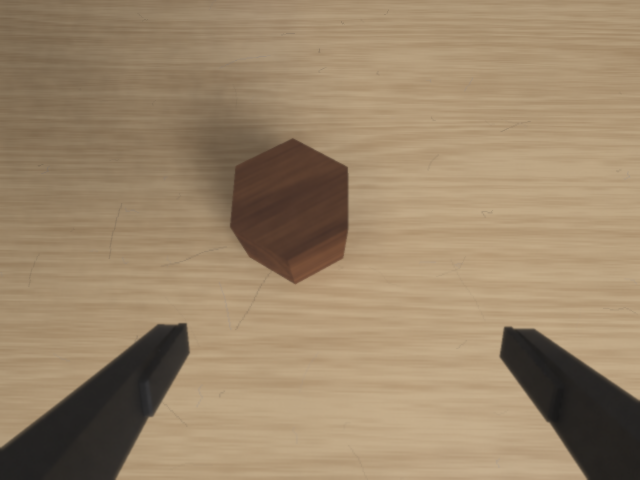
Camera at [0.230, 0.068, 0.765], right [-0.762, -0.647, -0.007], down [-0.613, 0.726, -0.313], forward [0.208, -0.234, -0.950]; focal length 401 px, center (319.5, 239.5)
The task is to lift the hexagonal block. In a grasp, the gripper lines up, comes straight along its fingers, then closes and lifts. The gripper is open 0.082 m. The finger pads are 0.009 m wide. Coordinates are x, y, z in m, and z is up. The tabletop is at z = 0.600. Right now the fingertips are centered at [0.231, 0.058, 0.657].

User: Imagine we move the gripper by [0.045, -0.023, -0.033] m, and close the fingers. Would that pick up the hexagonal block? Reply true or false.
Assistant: true
